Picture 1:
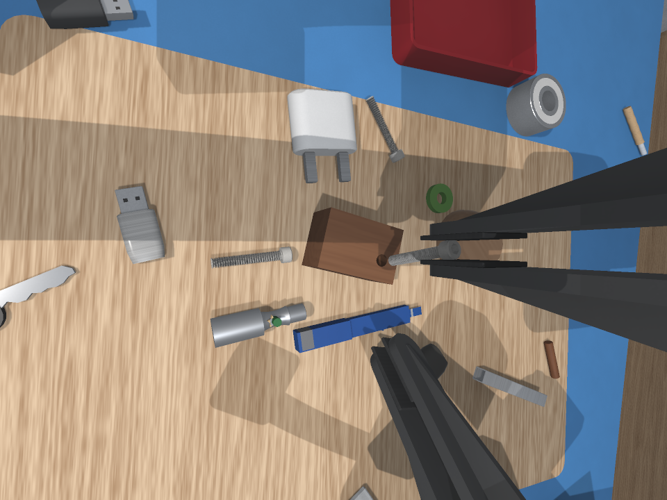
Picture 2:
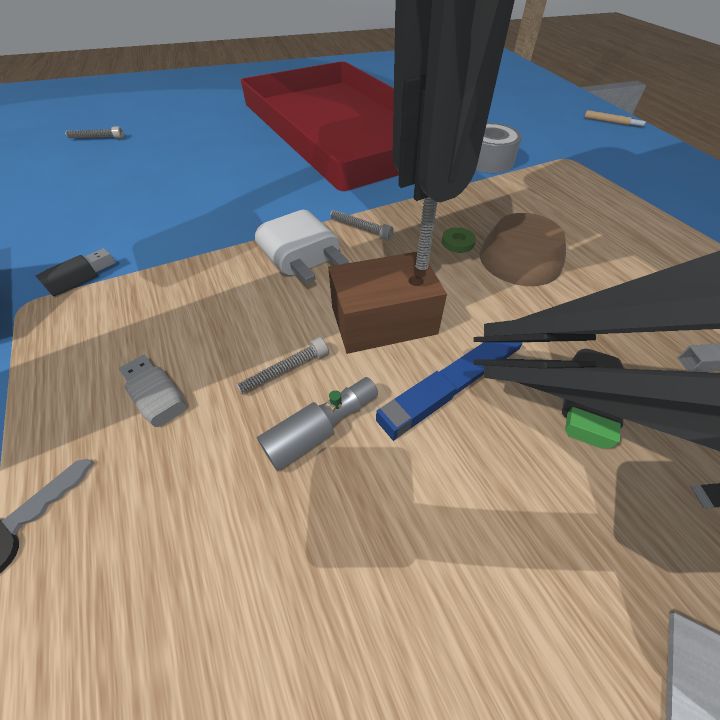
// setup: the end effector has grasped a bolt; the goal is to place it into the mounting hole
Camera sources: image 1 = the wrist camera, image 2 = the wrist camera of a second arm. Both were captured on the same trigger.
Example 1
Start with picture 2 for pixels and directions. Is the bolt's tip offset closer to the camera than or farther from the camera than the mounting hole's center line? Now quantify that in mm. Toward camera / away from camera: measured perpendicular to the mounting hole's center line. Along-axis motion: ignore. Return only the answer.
Farther, 1.5 mm

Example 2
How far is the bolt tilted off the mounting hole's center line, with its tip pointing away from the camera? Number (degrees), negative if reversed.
-11

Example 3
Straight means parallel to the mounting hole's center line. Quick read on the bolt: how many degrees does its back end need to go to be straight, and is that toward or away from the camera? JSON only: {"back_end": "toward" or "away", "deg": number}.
{"back_end": "toward", "deg": 11}
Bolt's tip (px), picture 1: [392, 260]
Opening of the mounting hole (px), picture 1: [381, 260]
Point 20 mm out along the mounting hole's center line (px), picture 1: [401, 261]
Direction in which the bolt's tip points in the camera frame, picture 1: [-0.49, 0.15, 0.86]
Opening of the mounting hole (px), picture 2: [416, 280]
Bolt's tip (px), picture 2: [421, 267]
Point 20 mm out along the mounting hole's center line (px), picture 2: [420, 245]
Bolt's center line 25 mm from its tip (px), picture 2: [428, 213]
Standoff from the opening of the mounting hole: 7.3 mm
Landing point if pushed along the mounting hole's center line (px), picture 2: [420, 279]
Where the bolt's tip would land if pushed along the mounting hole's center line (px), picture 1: [385, 260]
